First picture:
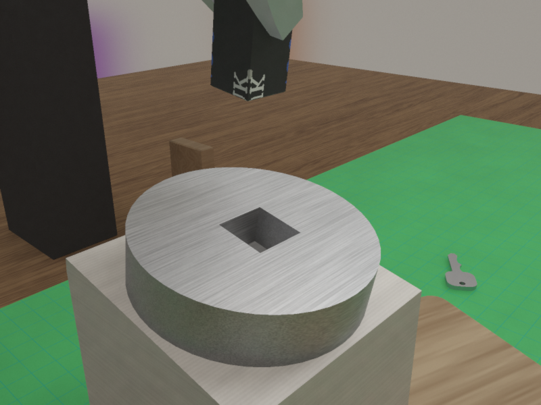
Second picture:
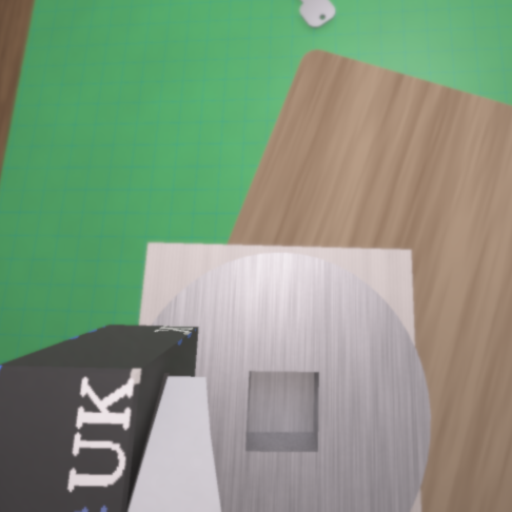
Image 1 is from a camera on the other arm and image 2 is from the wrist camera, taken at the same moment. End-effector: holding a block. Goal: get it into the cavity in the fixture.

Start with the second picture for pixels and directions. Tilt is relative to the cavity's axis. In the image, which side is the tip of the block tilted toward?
Right

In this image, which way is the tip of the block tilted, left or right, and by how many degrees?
Right, 3 degrees

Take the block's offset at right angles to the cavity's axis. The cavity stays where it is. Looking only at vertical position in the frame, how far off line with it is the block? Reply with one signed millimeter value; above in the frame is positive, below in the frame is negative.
+18.6 mm

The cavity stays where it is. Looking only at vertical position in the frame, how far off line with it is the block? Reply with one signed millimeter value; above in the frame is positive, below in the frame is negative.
+18.6 mm

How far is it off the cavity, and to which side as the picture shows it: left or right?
30.4 mm to the left

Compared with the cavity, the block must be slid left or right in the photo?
Right

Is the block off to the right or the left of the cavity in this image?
The left
